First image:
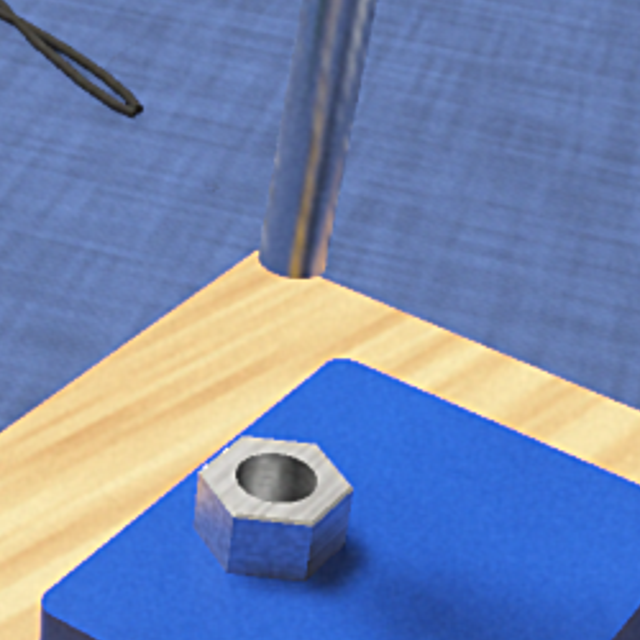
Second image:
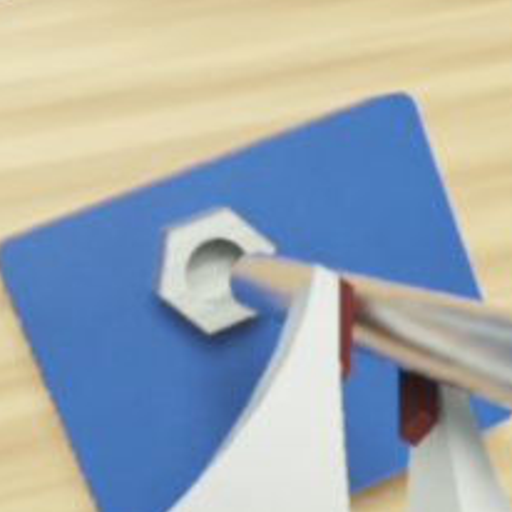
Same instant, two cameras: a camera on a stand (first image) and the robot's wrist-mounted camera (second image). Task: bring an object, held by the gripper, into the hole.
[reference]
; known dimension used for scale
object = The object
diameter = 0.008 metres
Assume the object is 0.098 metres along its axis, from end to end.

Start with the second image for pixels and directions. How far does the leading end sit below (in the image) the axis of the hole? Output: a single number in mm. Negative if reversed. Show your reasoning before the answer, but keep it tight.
Leading end at (258, 281), hole at (218, 271)
Gap along the axis ≈ 31.7 mm
Pushed straight in, it lands at (209, 266)
Its miss has a component of 5.0 px toward the top of the picture
Scale that way ≈ 6.54 px/mm
Offset = 5.0 / 6.54 = 0.8 mm
Answer: -0.8

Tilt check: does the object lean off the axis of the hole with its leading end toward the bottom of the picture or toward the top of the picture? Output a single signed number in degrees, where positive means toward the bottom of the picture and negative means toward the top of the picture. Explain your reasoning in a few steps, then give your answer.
Leading end at (258, 281)
50 mm back along its center line: (399, 324)
If it were straight, that would be at (375, 318)
The difference has a component of 7.2 px toward the bottom of the picture
At about 10.04 px/mm, that's 7.2 / 10.04 = 0.7 mm
Its back end leans asin(0.7 / 50) = 1° that way, so its leading end points toward the top of the picture
Answer: -1

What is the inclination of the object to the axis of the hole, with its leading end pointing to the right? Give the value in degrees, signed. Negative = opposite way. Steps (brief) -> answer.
Leading end at (258, 281)
50 mm back along its center line: (399, 324)
If it were straight, that would be at (375, 318)
The difference has a component of 23.4 px to the right
At about 9.52 px/mm, that's 23.4 / 9.52 = 2.5 mm
Its back end leans asin(2.5 / 50) = 3° that way, so its leading end points to the left
Answer: -3

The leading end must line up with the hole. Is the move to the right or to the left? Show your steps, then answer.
Leading end at (258, 281), hole at (218, 271)
Gap along the axis ≈ 31.7 mm
Pushed straight in, it lands at (209, 266)
Its miss has a component of 9.0 px to the left
Scale that way ≈ 6.41 px/mm
Offset = 9.0 / 6.41 = 1.4 mm
Answer: Right

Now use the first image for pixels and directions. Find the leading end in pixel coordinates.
(291, 261)

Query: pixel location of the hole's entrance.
(276, 477)

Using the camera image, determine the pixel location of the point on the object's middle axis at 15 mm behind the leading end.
(312, 145)

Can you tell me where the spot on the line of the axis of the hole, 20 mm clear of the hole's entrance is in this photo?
(294, 345)

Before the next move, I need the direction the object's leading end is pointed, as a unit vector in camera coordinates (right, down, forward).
[-0.13, 0.79, 0.60]

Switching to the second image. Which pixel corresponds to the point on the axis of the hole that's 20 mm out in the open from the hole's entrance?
(248, 280)

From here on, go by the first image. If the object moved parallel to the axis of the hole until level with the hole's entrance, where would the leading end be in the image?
(264, 477)
